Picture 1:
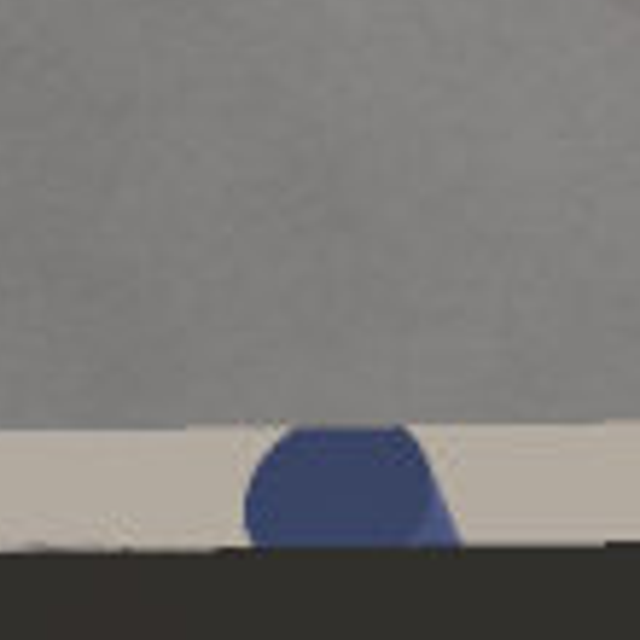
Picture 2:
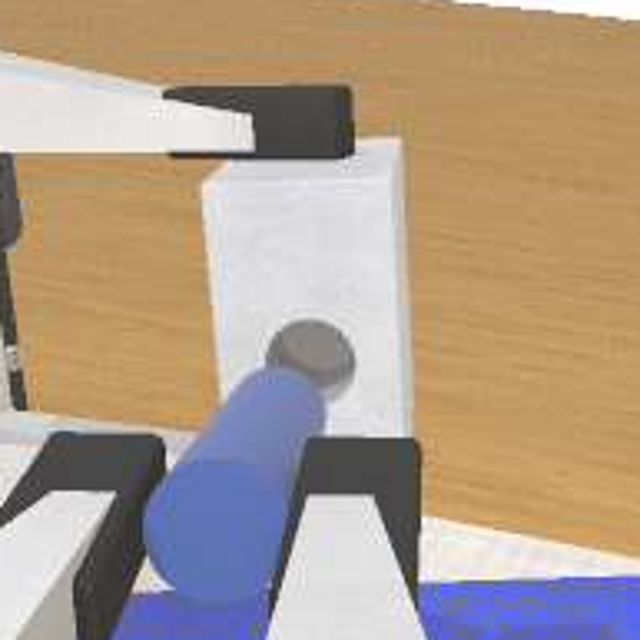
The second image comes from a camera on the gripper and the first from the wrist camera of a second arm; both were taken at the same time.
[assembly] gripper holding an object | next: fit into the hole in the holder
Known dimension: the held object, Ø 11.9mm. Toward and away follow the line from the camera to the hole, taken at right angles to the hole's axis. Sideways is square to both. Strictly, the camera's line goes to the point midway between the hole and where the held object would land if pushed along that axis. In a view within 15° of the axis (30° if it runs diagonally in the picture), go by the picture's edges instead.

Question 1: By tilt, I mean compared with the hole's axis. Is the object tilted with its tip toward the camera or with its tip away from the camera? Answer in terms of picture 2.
It's tilted 8° with its tip away from the camera.
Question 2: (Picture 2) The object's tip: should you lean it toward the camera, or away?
toward
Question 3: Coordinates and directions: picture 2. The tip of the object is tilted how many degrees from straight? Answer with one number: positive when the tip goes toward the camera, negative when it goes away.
-8°
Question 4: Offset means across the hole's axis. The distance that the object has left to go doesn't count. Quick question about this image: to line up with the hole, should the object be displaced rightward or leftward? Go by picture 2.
It should be displaced rightward.
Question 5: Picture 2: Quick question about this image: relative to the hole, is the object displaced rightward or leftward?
It's displaced leftward.
